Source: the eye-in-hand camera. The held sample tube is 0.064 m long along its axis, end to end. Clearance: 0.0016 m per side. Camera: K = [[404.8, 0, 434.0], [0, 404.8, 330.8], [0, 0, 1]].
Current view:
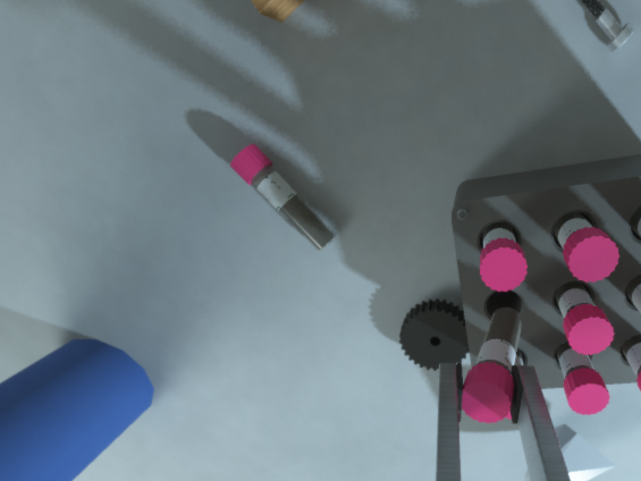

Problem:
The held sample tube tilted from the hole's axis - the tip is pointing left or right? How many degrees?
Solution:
10° right
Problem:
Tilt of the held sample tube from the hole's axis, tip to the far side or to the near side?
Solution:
Far side
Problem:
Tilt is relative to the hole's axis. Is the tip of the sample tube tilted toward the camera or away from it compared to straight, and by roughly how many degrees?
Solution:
Away from the camera, 2°
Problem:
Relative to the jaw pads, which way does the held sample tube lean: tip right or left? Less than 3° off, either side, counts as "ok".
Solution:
Right
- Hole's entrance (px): (504, 306)
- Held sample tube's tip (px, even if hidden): (506, 320)
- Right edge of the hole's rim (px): (522, 303)
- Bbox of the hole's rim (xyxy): [486, 290, 522, 321]
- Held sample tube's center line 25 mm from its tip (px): (499, 346)
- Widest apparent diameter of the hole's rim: 36 px
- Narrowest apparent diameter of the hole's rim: 31 px
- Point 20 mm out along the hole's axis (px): (506, 325)
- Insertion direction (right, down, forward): [0.09, -0.49, 0.86]
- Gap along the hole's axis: 11 mm
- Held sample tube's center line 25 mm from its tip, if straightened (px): (510, 347)
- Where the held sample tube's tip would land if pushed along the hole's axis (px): (505, 309)
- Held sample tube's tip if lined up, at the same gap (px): (505, 316)
